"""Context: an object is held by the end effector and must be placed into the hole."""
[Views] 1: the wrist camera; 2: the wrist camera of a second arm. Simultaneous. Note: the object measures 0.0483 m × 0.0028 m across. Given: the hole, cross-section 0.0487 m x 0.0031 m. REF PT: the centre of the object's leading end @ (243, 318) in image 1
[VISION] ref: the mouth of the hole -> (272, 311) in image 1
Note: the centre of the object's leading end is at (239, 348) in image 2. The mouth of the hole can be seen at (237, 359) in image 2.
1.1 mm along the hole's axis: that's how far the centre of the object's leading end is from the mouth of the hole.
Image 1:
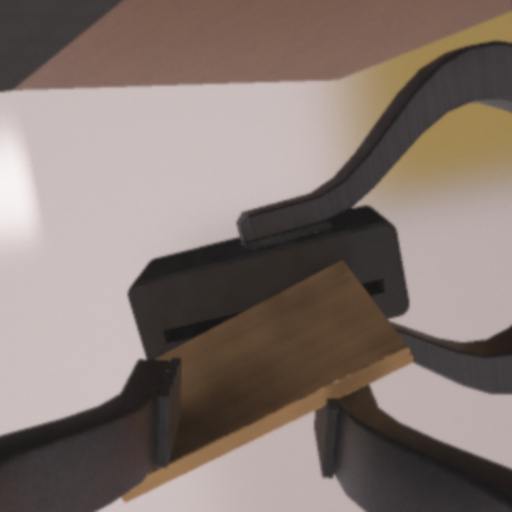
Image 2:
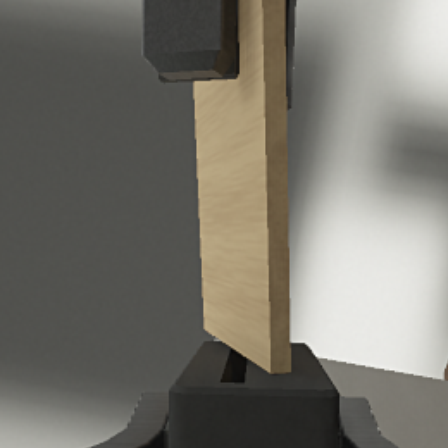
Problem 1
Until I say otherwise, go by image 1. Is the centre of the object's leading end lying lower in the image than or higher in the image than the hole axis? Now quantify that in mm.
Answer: Lower, 1.4 mm
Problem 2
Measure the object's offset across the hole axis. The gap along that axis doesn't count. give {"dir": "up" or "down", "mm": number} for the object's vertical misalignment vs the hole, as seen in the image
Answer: {"dir": "down", "mm": 1.4}
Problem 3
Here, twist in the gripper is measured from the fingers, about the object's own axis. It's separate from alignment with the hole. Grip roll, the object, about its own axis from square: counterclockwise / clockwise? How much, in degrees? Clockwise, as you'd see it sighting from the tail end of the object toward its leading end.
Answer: Counterclockwise, 31 degrees
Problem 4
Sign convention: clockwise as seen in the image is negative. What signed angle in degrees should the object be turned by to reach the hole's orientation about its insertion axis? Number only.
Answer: -14
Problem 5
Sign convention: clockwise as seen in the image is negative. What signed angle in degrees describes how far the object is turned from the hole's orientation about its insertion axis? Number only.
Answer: 14
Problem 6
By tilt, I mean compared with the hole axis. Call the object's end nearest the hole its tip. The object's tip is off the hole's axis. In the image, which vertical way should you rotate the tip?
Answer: Down
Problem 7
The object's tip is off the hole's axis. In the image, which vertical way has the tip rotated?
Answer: Up
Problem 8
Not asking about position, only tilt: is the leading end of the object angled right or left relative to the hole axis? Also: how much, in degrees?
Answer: Left, 4 degrees
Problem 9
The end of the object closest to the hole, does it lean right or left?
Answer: It leans left.
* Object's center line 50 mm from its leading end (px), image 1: (257, 415)
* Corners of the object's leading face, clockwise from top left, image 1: (144, 364), (342, 259), (348, 271), (151, 374)
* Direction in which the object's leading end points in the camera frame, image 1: [0.02, -0.37, 0.93]
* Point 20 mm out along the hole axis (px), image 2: (240, 227)
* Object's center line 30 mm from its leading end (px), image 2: (233, 154)
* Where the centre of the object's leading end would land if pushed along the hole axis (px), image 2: (239, 354)
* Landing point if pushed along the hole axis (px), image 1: (243, 317)
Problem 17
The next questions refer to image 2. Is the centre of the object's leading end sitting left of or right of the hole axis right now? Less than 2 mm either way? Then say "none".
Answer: none
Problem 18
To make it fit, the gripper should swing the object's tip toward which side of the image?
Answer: Left
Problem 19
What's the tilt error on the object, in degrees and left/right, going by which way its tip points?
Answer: 3° right
